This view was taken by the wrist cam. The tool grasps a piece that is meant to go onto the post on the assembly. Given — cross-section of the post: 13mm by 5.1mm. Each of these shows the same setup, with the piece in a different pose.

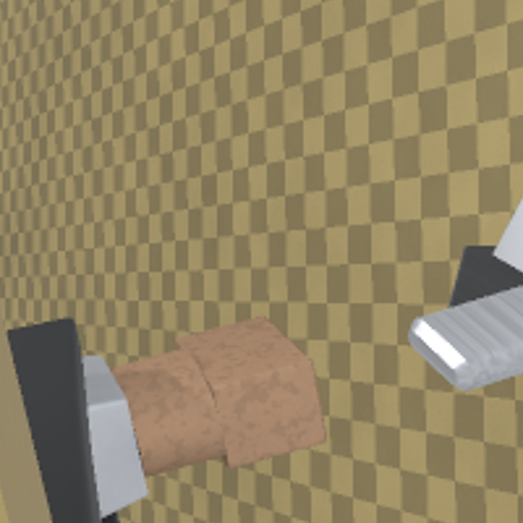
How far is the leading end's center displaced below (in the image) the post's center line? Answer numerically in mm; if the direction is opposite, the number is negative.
-2.9

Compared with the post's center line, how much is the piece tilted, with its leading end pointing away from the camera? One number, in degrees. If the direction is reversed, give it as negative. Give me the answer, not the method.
-7

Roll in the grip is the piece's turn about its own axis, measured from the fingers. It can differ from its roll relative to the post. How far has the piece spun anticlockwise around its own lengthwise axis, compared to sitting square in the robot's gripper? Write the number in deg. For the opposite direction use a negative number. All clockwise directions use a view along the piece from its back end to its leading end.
0

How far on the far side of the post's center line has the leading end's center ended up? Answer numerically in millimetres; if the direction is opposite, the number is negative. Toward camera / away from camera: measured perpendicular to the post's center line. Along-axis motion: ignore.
+3.1

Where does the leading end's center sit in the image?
(294, 375)

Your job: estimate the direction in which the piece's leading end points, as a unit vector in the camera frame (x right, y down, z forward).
[0.96, -0.25, 0.07]

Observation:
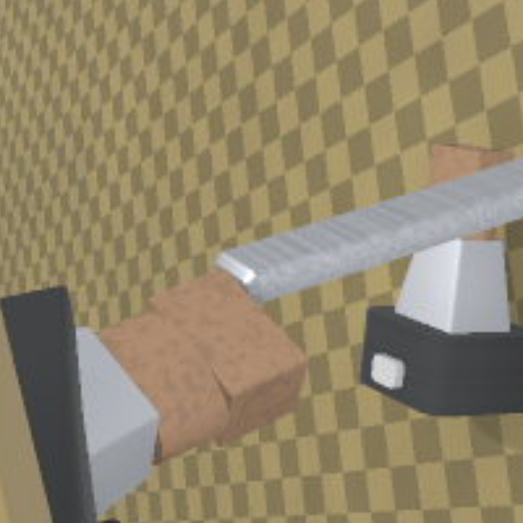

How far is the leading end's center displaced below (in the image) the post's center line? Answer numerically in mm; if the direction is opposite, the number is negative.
+8.5

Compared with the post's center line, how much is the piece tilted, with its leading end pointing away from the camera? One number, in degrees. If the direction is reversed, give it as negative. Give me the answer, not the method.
+8

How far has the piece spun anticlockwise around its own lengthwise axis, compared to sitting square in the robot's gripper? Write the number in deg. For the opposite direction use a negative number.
-32

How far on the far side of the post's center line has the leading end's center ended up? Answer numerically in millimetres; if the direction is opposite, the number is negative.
-7.3

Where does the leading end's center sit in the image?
(258, 337)

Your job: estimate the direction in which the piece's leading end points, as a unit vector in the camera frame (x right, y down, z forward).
[0.87, -0.34, 0.37]

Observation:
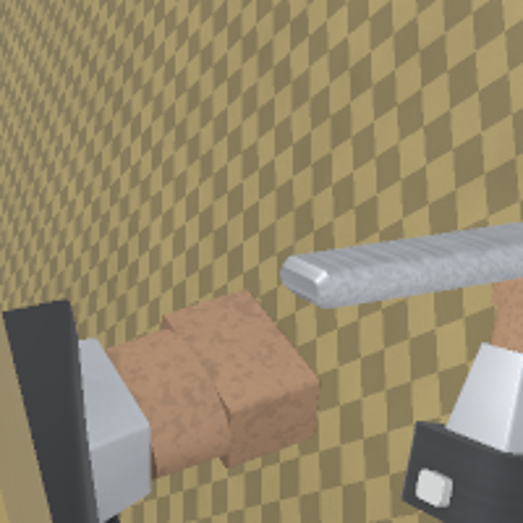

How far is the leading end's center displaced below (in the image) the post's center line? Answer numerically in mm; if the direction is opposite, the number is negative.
+9.4

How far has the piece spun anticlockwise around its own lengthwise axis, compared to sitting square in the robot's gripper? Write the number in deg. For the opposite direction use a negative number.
-26

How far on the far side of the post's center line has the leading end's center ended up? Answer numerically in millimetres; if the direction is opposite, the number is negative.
+3.6

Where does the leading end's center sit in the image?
(280, 361)

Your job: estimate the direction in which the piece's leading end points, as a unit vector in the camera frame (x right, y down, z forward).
[0.93, -0.28, 0.23]
